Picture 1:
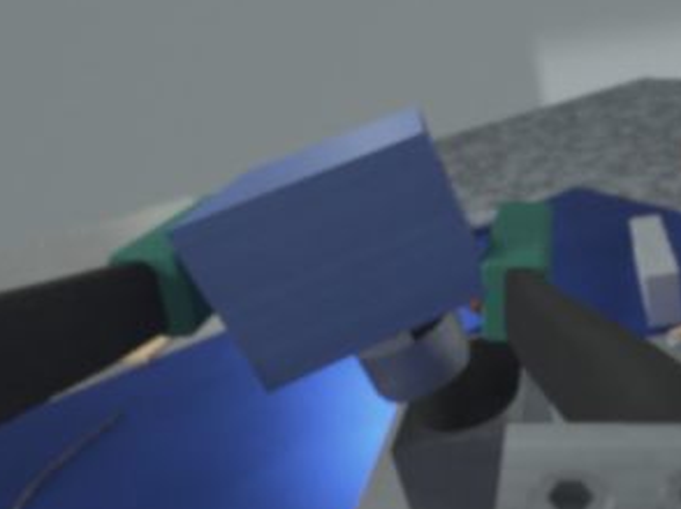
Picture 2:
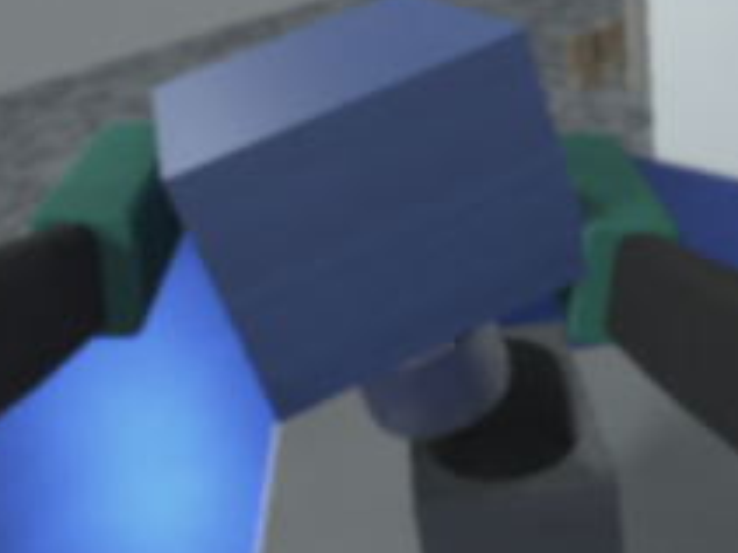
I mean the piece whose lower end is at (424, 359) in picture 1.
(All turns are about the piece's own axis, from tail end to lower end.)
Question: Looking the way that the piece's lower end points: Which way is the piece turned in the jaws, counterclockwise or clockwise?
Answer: Counterclockwise
